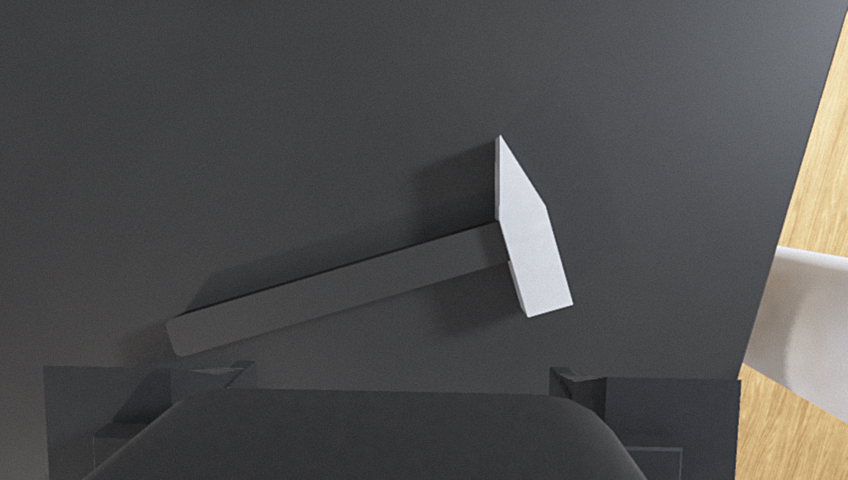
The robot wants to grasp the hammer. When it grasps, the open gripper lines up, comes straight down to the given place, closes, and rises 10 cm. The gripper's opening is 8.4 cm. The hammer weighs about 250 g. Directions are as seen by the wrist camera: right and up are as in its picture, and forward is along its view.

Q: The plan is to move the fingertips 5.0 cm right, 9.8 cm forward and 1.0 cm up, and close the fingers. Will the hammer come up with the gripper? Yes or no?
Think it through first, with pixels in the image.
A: Open fingertips: (427, 302) and (608, 305)
Their height above the table: 1.4 cm
Way in: clear.
The fingers overlap it by 0.7 cm from their tips.
Width at the pads: 2.1 cm
Once gripped, the pads press on it head-on.
Weight: about 250 g
Center of mass: (504, 245), 3.4 cm horizontally from the middle of where it's gripped
The pads can hold that.
Answer: Yes

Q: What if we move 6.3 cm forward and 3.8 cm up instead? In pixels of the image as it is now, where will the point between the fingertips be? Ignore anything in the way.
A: (408, 245)

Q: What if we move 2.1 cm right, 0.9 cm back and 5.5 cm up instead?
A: (479, 185)
